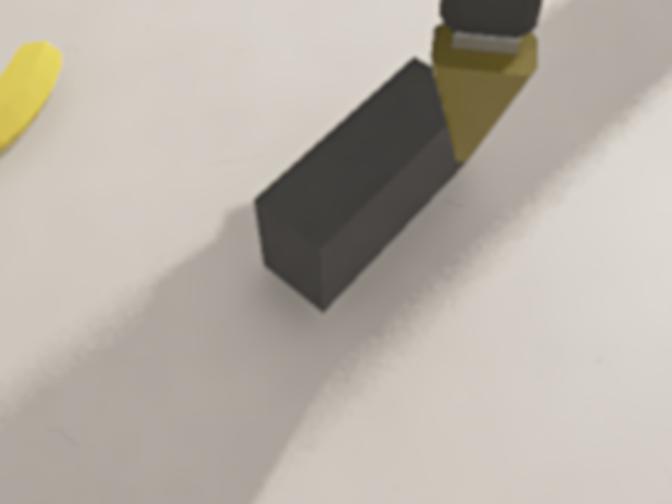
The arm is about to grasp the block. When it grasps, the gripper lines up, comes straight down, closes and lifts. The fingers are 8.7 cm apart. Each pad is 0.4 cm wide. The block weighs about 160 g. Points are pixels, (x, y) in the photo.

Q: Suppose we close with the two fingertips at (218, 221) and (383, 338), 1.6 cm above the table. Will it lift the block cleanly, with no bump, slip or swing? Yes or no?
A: Yes
